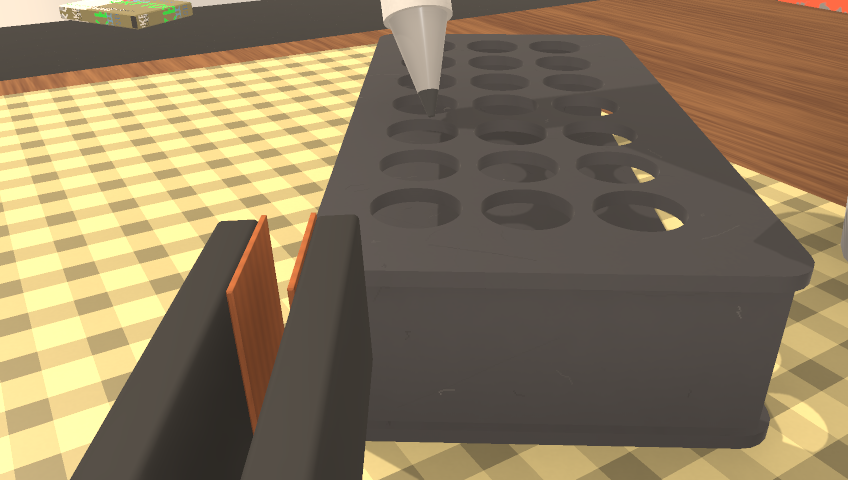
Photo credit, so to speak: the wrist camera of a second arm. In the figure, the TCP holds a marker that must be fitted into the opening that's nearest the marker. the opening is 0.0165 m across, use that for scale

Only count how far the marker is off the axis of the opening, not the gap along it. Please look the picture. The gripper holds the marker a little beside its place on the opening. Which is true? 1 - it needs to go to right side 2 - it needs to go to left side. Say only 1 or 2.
2

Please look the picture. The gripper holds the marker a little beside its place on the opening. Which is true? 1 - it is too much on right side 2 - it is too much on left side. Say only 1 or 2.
1

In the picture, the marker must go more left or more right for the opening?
More left

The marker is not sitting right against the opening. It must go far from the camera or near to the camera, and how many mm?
Near to the camera, by 4.4 mm.

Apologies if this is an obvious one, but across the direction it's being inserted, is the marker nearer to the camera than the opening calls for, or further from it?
further

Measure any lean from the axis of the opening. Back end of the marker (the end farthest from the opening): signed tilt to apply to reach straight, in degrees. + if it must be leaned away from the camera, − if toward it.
-32°

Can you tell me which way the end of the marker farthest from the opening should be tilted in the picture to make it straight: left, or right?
Right

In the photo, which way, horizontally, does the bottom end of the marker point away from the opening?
Right
